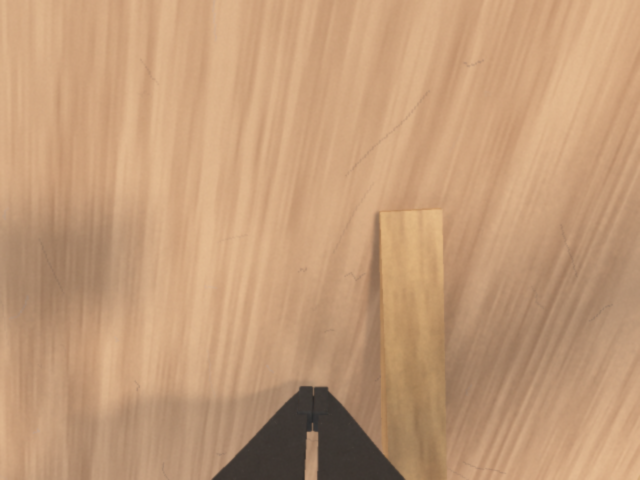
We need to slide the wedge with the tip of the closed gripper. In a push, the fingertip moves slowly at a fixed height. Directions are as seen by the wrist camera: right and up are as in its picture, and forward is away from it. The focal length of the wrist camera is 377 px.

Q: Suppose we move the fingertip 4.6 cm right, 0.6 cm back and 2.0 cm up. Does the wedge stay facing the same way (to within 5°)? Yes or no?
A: No

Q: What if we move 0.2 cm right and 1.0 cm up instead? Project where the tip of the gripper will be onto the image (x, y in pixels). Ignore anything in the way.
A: (318, 373)

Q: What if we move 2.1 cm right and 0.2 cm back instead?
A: (360, 396)

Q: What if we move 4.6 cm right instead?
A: (415, 395)

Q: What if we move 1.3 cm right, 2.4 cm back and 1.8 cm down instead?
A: (347, 467)

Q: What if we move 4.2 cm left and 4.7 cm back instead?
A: (182, 455)
